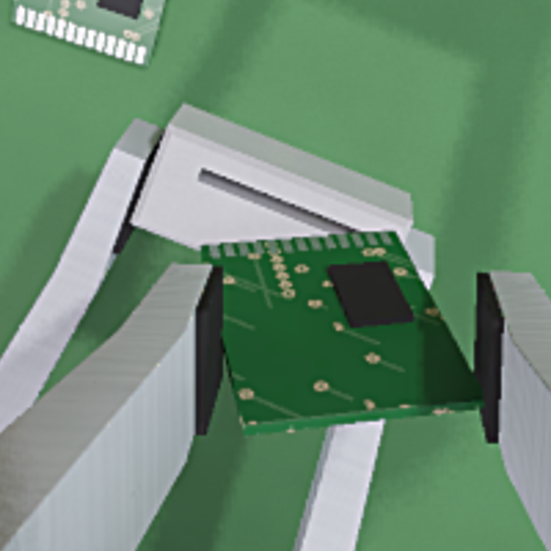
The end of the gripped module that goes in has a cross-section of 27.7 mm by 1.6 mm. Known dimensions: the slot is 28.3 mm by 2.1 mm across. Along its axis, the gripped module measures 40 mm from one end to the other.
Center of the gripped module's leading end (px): (298, 241)
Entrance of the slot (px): (287, 209)
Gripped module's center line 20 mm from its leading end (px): (329, 319)
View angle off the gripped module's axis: 32 degrees
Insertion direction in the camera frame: [0.03, -0.17, 0.98]
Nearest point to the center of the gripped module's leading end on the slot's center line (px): (282, 231)
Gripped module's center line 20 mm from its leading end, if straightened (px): (289, 292)

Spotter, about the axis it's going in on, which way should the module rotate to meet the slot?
Clockwise

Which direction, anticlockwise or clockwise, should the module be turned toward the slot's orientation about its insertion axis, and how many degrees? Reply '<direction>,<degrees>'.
clockwise,21

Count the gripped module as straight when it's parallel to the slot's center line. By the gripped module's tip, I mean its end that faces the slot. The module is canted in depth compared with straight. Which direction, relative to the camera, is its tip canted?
Toward the camera

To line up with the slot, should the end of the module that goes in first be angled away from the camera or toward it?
away

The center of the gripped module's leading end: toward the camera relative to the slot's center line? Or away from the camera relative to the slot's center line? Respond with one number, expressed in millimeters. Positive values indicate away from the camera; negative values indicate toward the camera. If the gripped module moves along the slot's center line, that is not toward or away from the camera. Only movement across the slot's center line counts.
0.9

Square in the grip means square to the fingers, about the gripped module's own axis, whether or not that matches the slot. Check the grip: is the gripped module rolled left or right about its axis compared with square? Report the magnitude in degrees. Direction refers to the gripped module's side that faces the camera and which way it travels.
1 degree right

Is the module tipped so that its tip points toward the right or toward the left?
Its tip points toward the left.

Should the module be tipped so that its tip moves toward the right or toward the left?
Its tip should move toward the right.
